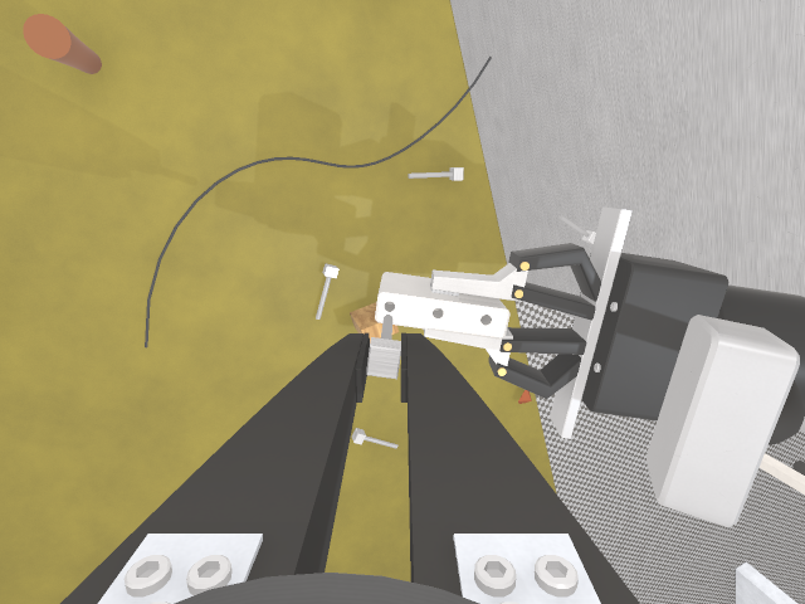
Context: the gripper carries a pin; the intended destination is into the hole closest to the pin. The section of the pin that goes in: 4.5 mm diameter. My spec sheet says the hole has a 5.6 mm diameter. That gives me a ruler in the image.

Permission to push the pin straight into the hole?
Yes. It's lined up and straight, so slide it straight in.

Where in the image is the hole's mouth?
(389, 306)

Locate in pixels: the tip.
(388, 319)

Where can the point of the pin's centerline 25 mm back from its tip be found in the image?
(386, 337)

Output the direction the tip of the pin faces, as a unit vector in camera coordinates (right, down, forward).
[0.00, -0.26, 0.97]

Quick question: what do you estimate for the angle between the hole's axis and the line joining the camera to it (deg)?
16 degrees

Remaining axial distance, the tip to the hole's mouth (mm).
21.6 mm

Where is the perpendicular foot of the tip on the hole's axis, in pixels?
(388, 319)

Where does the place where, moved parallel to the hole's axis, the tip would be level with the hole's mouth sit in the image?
(389, 306)
